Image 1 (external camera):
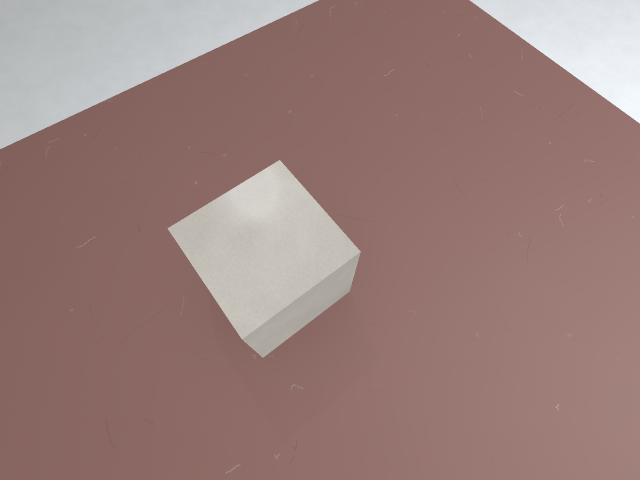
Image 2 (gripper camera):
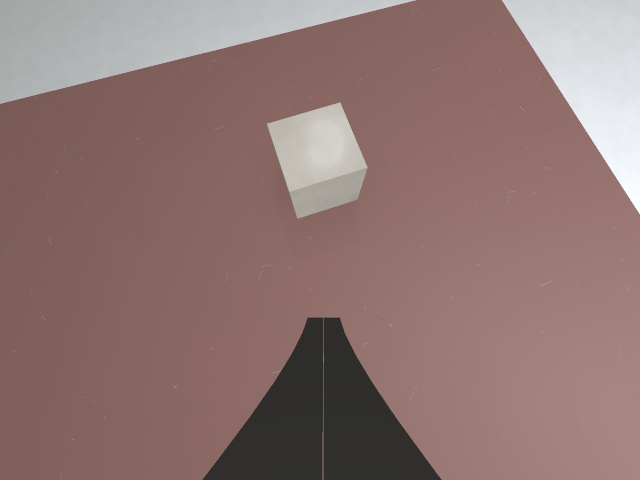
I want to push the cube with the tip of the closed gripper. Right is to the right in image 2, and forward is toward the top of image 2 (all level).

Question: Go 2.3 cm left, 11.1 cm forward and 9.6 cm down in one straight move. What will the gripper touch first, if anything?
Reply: The cube
